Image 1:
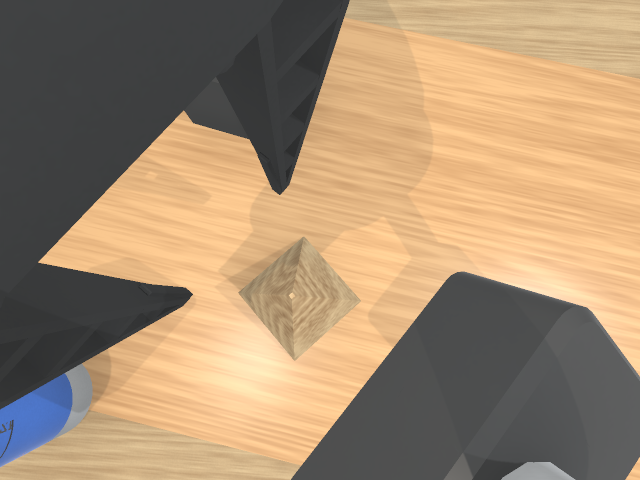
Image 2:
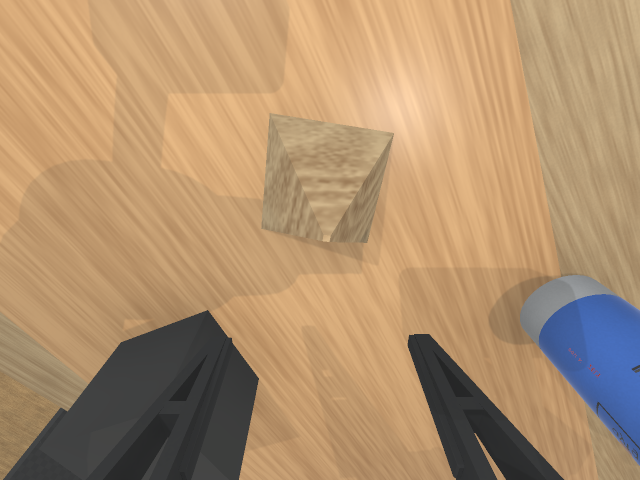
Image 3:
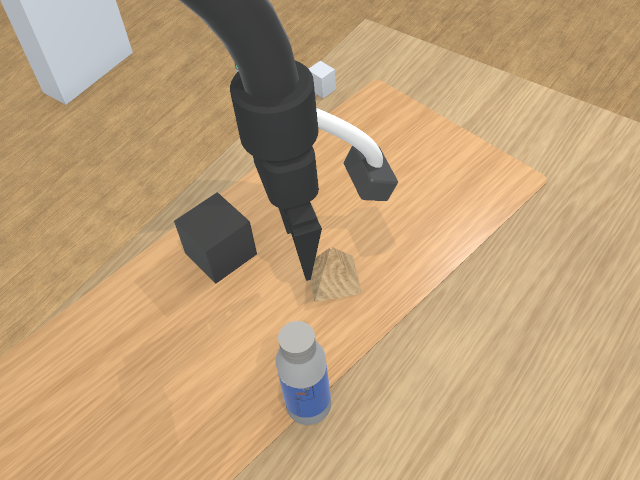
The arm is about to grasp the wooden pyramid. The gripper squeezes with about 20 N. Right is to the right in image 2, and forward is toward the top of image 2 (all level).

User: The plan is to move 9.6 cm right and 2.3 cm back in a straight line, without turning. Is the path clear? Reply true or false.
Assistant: false
